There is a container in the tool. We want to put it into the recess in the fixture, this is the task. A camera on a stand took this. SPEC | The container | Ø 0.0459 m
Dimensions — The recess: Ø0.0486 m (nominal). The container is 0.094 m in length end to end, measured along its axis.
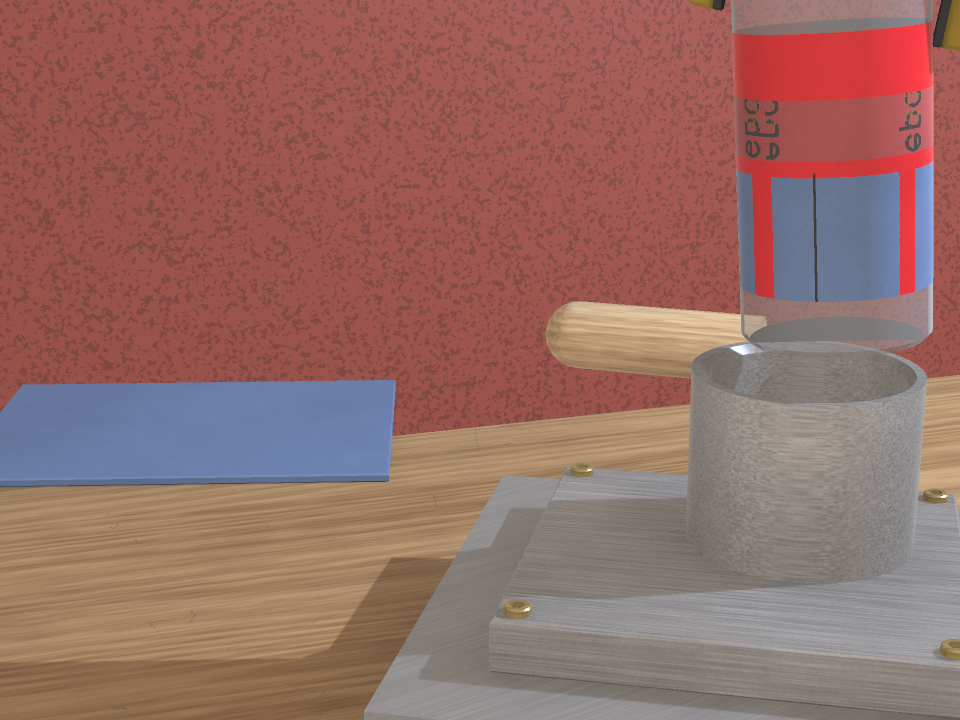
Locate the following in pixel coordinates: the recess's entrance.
[807, 370]
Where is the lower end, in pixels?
[836, 336]
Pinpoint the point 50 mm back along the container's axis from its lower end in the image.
[832, 132]
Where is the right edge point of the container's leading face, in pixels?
[924, 335]
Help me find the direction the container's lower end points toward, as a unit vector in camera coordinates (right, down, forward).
[0.07, 0.97, 0.25]
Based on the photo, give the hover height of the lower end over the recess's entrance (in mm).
9.1 mm
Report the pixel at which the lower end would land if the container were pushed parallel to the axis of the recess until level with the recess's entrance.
[833, 371]
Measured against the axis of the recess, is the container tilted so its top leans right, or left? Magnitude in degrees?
left, 4°
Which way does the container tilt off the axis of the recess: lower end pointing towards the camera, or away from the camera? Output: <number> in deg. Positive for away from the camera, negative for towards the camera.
-1
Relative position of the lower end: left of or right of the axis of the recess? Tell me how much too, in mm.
right, 6.3 mm
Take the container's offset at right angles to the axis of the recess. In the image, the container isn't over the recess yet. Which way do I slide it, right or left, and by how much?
Left, 6.3 mm
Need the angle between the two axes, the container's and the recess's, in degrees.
4°
